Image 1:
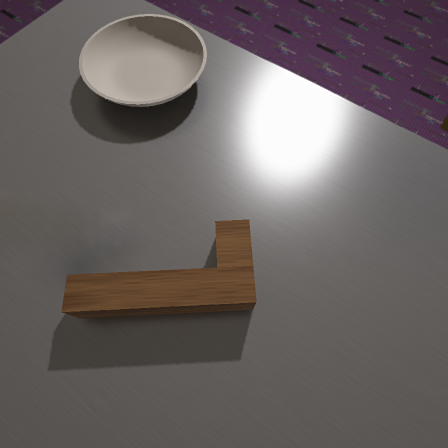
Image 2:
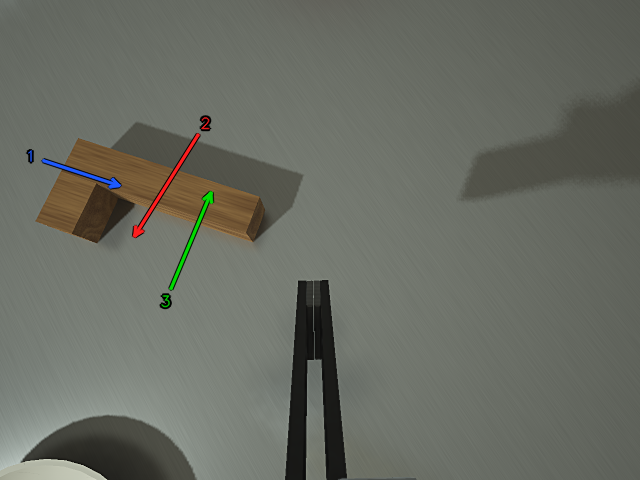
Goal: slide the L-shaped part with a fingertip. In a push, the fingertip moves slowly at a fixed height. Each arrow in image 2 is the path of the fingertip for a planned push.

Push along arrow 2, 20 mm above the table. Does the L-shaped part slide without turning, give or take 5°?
No
